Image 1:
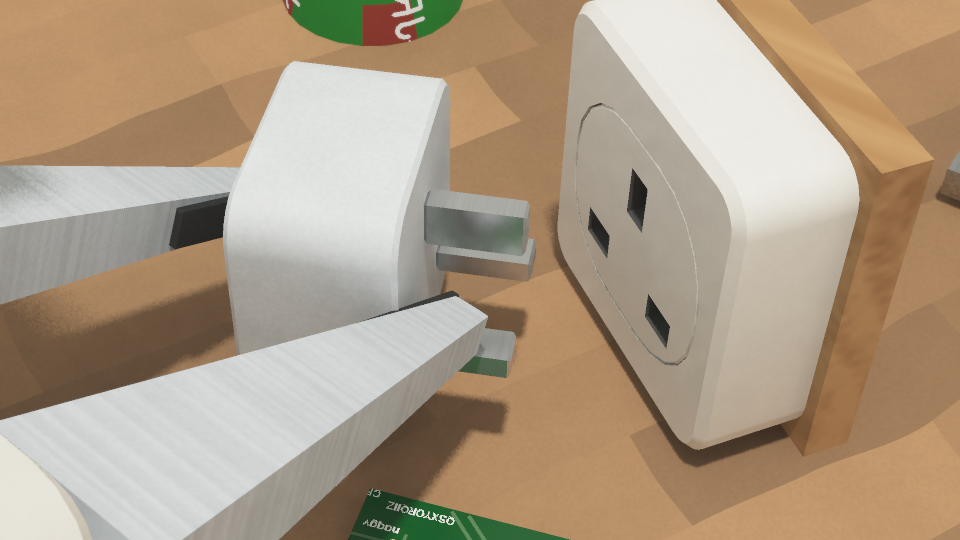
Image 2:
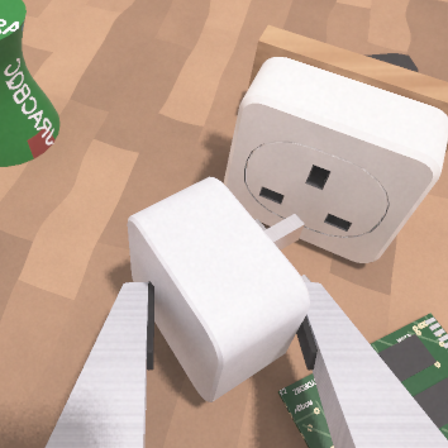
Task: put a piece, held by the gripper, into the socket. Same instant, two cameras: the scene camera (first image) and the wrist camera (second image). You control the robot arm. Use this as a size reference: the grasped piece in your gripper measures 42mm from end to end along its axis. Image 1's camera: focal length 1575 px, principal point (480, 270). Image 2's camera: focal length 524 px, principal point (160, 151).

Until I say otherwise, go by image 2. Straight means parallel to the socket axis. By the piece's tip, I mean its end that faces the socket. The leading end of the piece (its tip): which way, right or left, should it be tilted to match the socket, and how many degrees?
Left, 32.2°
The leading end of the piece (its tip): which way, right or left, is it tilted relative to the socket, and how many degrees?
Right, 32.2°
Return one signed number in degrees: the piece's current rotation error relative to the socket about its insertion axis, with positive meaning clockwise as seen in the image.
-1.7
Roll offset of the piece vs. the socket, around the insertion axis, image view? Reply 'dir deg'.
ccw 1.7
